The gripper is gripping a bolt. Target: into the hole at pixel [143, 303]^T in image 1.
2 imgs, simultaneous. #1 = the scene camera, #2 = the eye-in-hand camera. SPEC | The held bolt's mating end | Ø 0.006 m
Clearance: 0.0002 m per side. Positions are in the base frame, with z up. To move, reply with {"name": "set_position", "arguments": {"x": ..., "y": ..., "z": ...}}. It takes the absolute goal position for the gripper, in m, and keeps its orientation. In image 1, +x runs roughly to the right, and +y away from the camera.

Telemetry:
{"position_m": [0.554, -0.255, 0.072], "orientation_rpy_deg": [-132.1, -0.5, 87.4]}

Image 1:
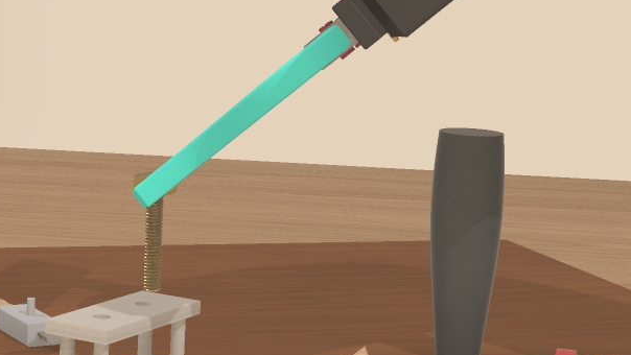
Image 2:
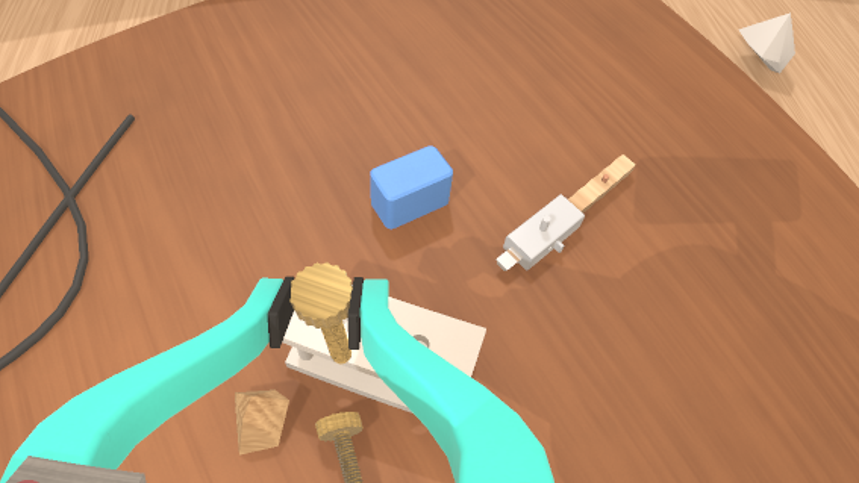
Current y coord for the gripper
-0.255 m
